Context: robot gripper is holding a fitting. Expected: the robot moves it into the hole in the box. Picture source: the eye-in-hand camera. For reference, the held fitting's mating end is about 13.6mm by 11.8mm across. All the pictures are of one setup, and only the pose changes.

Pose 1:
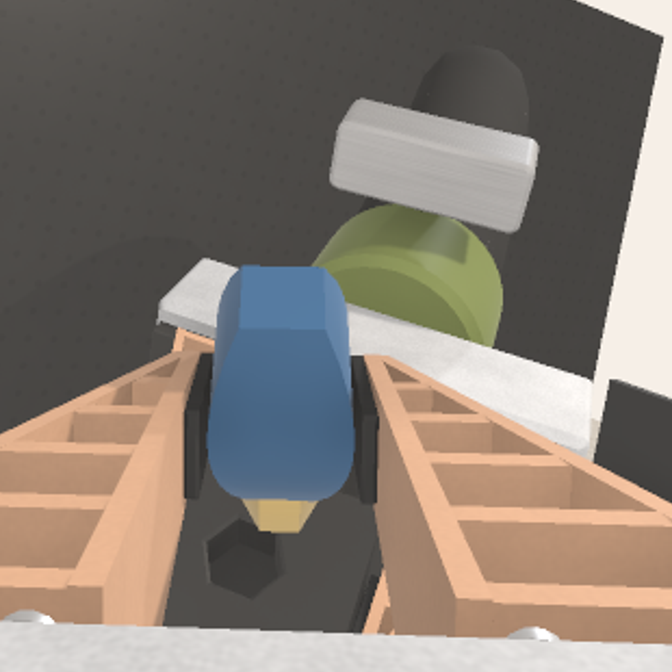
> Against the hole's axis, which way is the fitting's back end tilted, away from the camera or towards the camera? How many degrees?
away, 0.2 deg
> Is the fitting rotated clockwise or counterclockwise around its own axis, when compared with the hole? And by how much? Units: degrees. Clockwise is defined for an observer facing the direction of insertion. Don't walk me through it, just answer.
counterclockwise, 19.5 deg
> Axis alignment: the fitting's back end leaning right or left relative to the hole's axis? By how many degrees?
left, 1.5 deg
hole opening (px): [244, 555]

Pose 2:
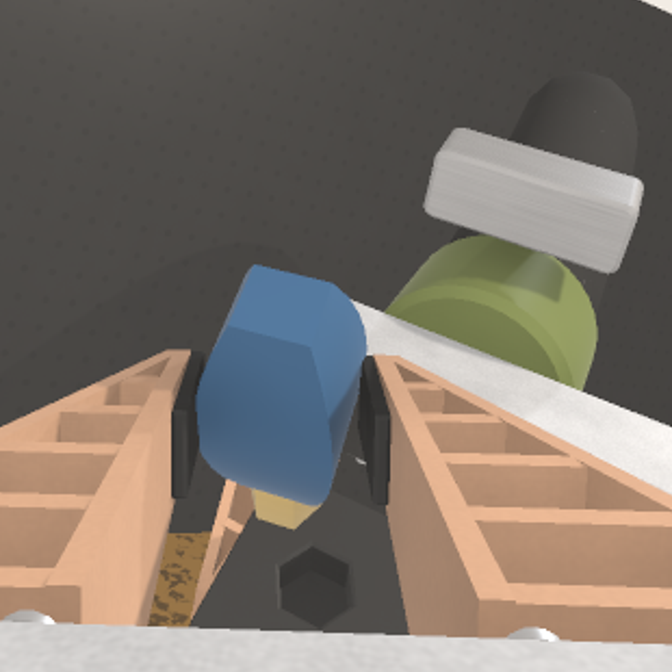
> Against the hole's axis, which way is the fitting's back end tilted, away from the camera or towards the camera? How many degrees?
towards, 2.6 deg
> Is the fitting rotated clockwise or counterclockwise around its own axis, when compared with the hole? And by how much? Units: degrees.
counterclockwise, 9.4 deg
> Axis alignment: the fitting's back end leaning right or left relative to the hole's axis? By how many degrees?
left, 1.1 deg
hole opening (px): [315, 584]

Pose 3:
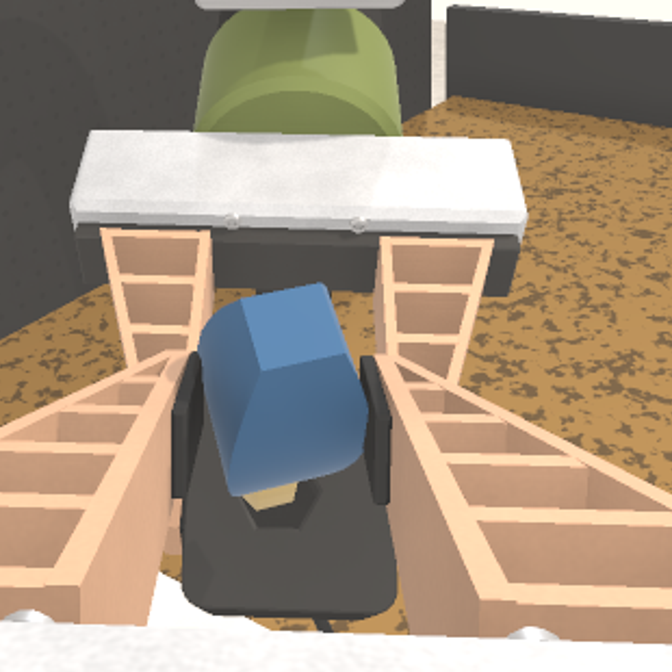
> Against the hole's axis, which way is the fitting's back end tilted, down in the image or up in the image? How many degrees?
up, 10.9 deg
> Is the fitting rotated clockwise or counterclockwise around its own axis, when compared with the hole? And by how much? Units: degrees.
counterclockwise, 16.2 deg
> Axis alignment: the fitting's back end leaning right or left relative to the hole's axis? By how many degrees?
right, 4.4 deg
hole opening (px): [278, 489]

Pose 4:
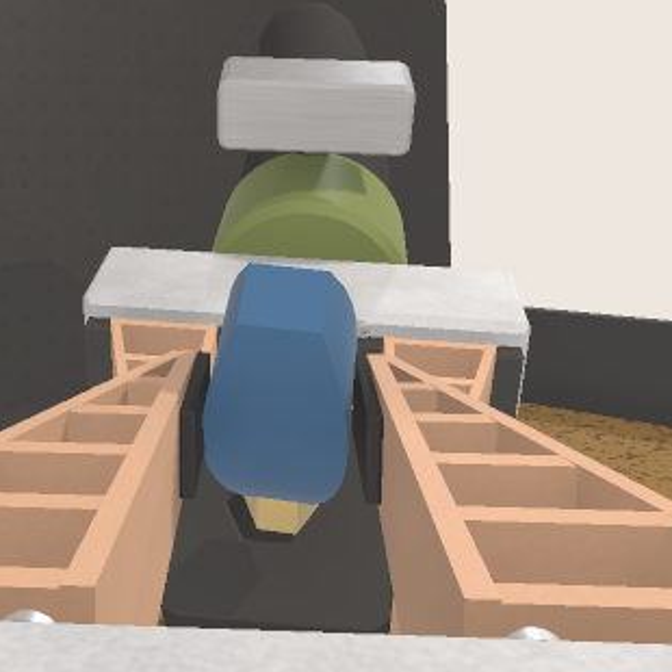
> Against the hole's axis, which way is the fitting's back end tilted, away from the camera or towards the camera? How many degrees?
0.0 deg
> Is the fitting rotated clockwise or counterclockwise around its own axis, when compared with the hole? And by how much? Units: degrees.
clockwise, 3.7 deg
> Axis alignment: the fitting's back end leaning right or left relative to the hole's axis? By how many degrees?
0.0 deg
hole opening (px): [268, 504]

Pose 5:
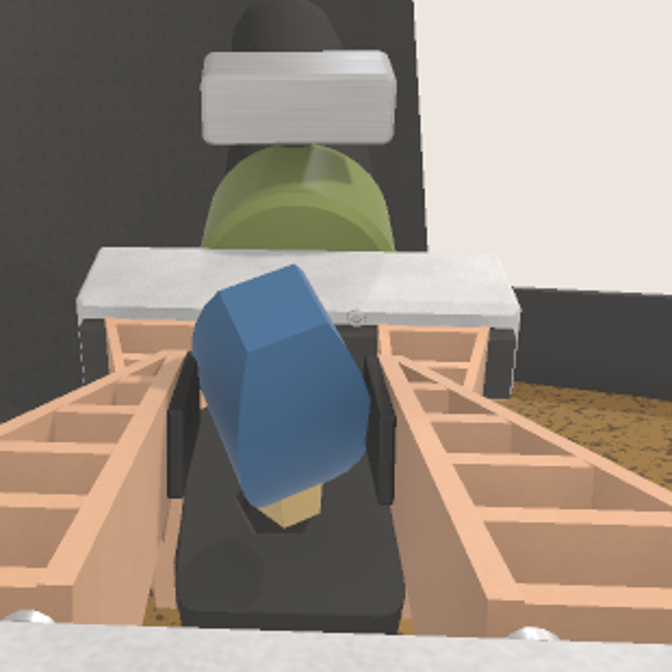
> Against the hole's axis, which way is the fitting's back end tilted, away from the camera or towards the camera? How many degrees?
towards, 2.8 deg
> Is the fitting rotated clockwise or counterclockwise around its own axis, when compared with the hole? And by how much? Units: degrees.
counterclockwise, 23.7 deg
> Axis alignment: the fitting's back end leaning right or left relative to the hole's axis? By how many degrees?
left, 2.6 deg
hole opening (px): [278, 496]

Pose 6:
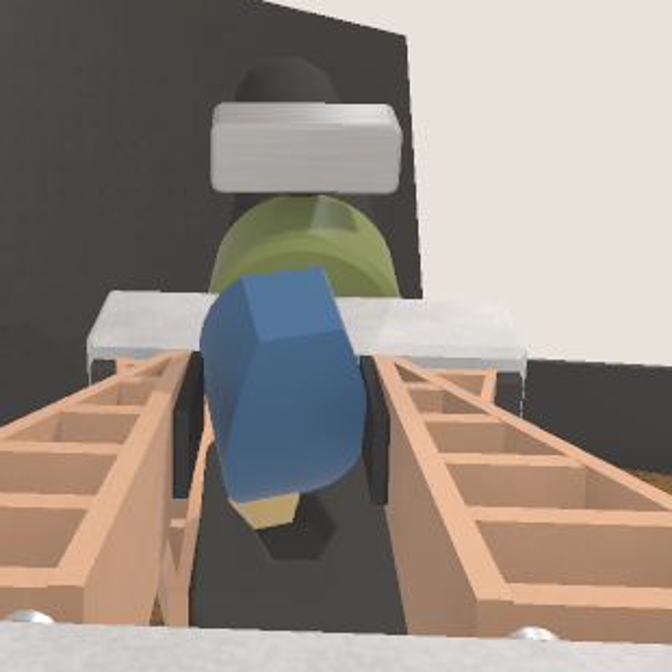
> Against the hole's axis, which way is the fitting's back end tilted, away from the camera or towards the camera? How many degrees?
towards, 6.0 deg
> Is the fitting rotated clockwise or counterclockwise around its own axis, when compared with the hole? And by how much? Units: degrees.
counterclockwise, 14.9 deg
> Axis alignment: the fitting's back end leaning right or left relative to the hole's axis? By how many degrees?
right, 3.8 deg
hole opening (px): [294, 523]

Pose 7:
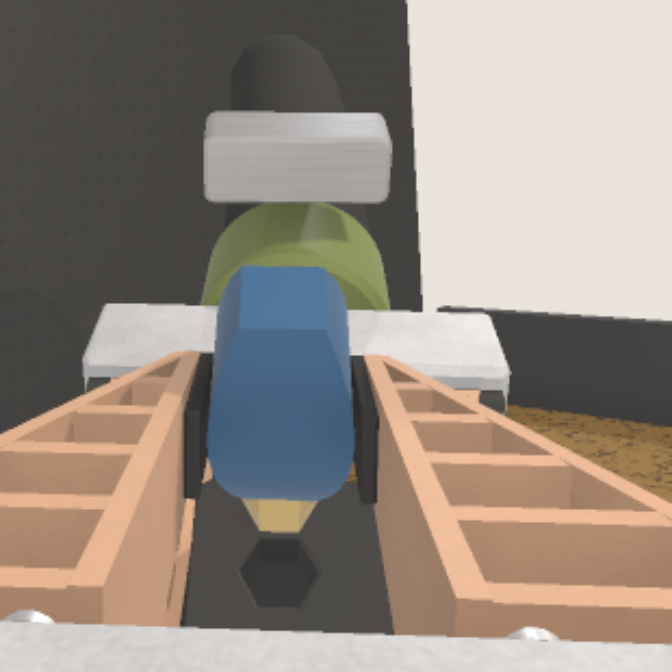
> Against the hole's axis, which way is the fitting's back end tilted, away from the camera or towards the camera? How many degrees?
0.0 deg
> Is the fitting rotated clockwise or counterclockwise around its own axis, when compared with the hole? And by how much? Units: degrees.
0.0 deg
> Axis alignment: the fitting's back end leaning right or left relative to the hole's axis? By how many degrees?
0.0 deg
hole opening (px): [278, 570]

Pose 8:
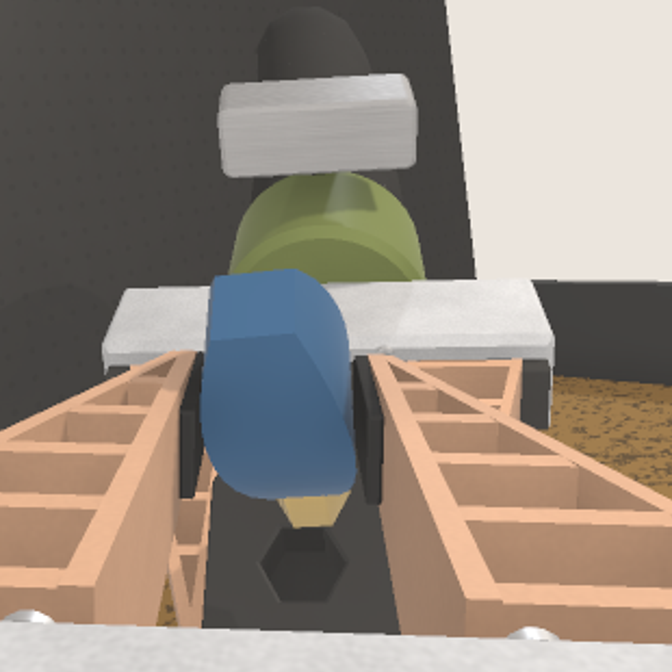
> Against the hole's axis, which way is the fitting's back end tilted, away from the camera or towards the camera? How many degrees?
towards, 0.6 deg
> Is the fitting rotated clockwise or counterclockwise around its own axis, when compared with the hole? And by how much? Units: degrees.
counterclockwise, 0.1 deg
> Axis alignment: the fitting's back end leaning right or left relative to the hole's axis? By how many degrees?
left, 5.7 deg
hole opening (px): [302, 561]
